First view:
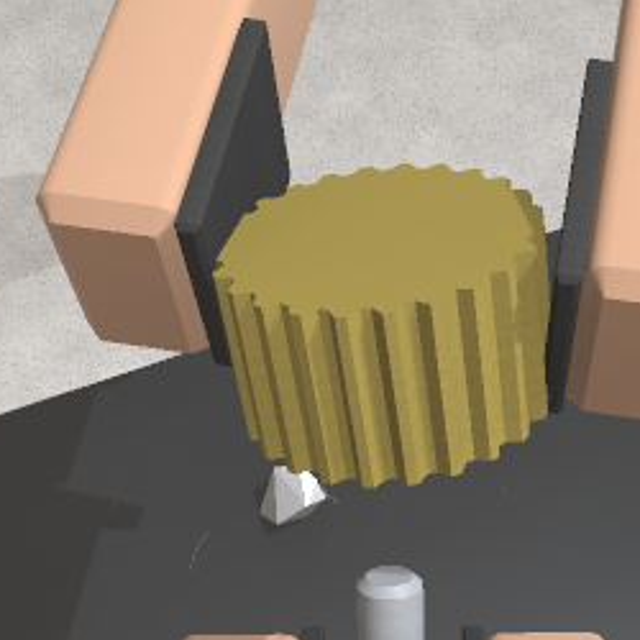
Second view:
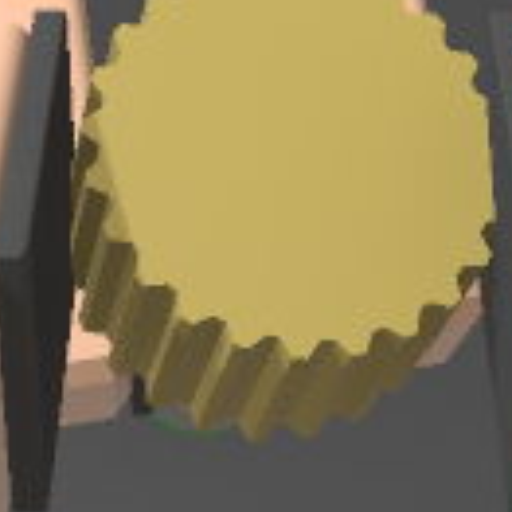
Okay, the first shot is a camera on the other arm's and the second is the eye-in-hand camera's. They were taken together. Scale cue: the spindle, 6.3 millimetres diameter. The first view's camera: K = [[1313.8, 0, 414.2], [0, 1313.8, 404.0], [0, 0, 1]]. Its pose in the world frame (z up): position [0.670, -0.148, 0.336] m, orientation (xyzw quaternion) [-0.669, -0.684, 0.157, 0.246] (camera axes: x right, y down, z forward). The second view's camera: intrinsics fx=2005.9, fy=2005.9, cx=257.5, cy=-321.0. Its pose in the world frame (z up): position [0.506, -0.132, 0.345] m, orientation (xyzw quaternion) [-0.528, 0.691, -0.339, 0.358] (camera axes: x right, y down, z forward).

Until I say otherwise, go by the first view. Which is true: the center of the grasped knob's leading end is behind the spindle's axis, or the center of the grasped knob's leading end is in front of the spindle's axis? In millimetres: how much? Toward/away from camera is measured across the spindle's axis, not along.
3.8 mm in front
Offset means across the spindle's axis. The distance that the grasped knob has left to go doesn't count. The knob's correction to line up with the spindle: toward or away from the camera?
Away
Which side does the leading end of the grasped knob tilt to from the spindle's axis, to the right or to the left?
Right
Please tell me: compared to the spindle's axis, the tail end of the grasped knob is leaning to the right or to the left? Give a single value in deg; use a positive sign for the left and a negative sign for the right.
6
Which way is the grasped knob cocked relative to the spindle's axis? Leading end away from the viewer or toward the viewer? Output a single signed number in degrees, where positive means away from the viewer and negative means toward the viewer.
15
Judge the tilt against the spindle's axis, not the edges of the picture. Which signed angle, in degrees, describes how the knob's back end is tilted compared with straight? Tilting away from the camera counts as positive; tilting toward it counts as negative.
-15°
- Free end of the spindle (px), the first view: (389, 575)
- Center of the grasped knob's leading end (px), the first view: (399, 393)
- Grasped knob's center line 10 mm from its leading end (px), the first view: (384, 293)
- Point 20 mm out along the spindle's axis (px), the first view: (385, 375)
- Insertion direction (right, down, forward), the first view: [0.01, 0.95, 0.32]
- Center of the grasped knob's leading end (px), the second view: (257, 239)
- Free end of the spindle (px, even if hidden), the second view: (253, 317)
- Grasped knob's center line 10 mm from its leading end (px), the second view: (282, 179)
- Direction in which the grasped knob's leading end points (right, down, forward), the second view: [-0.17, 0.61, 0.78]
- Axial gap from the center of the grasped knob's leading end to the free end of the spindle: 19.5 mm
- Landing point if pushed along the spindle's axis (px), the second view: (231, 269)
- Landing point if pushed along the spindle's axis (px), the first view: (402, 593)
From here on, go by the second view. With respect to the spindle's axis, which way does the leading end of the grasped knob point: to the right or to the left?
Left
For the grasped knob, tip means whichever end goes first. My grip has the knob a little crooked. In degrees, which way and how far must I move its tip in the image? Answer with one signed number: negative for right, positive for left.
-4°
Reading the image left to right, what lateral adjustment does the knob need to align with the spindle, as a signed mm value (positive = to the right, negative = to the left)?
+1.8 mm
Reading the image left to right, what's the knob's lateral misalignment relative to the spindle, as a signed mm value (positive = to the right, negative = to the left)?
-1.8 mm
